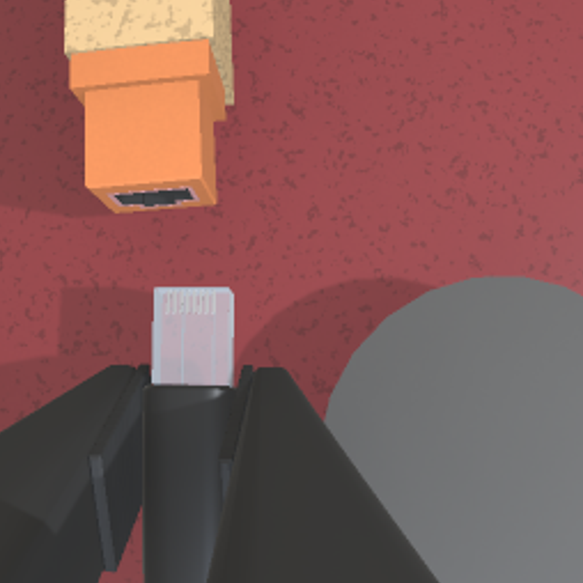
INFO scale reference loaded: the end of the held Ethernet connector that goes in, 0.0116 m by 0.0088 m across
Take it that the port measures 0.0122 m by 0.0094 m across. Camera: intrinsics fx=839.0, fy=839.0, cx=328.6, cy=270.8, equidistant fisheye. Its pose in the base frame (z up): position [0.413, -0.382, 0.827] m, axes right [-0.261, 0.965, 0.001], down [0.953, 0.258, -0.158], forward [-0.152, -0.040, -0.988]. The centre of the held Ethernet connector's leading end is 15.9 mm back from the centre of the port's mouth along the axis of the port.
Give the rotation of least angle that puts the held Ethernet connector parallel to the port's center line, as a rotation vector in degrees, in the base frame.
[0, 1, 4]

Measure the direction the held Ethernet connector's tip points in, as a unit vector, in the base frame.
[-0.97, -0.26, -0.02]

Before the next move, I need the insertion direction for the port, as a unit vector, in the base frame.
[-0.94, -0.33, 0.00]

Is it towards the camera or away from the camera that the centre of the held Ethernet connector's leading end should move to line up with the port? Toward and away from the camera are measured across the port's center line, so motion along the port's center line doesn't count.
Away

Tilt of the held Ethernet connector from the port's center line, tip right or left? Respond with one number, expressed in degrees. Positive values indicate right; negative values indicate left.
+4

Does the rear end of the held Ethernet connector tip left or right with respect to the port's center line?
Left

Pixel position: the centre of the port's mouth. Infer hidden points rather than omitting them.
[154, 197]

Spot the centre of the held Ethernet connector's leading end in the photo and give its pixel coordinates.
[194, 290]

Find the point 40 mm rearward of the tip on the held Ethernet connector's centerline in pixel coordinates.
[192, 548]

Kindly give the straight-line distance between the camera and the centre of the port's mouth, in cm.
13.7 cm

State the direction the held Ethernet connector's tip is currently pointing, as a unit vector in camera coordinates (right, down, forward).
[0.00, -0.98, 0.18]

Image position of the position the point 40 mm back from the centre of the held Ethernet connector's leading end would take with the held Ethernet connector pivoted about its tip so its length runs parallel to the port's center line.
[212, 547]

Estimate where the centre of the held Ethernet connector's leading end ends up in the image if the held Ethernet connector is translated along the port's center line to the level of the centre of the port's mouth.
[190, 191]
